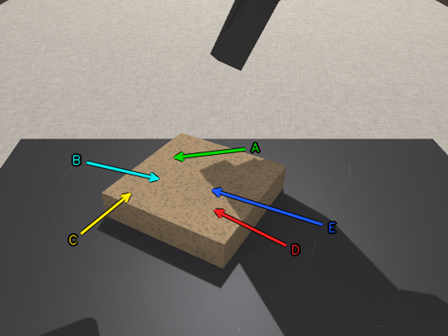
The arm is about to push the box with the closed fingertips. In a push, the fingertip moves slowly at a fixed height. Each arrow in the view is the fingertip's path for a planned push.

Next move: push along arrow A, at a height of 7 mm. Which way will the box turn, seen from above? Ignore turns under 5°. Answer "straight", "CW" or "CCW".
CCW
